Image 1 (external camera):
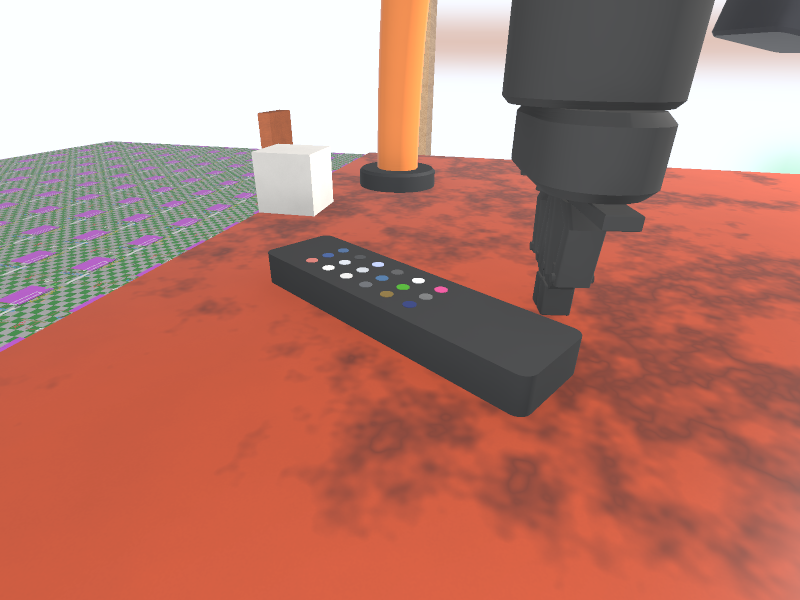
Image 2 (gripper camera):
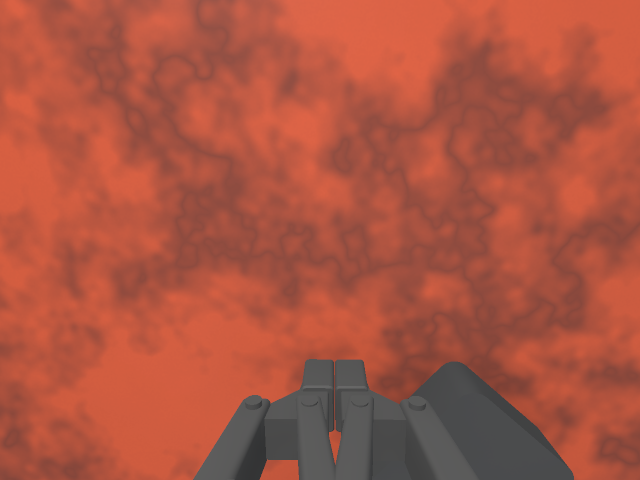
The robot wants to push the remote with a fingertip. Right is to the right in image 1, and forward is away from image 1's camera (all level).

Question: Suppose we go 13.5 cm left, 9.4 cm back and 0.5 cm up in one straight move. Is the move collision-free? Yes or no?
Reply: No
